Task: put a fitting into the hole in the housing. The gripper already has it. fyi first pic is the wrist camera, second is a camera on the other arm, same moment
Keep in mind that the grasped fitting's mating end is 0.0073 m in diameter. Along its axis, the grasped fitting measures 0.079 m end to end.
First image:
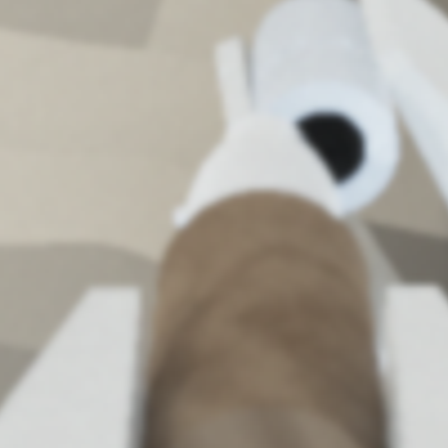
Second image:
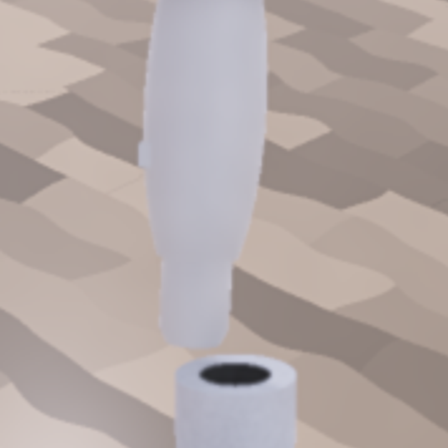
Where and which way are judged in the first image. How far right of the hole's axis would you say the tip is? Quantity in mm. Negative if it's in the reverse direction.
-5.4
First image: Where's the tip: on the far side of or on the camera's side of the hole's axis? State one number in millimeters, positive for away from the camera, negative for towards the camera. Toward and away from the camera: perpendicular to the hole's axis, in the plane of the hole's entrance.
-1.1
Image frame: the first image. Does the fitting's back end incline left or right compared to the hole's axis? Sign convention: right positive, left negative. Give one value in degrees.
0.3
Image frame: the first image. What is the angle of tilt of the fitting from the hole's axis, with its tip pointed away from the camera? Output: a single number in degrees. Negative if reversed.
7.7
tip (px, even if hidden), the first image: (263, 150)
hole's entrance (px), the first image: (325, 149)
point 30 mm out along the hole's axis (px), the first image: (334, 302)
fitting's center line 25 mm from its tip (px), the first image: (263, 236)
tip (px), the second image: (192, 342)
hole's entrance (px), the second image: (235, 374)
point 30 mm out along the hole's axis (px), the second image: (235, 76)
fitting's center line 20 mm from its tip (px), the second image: (203, 148)
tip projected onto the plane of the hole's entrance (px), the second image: (193, 363)
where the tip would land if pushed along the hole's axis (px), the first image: (263, 139)
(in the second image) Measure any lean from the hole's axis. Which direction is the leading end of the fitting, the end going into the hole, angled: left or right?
left
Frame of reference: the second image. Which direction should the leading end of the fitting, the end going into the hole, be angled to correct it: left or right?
right
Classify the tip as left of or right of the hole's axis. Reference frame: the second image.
left
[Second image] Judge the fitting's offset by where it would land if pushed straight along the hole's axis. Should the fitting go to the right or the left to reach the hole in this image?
The right
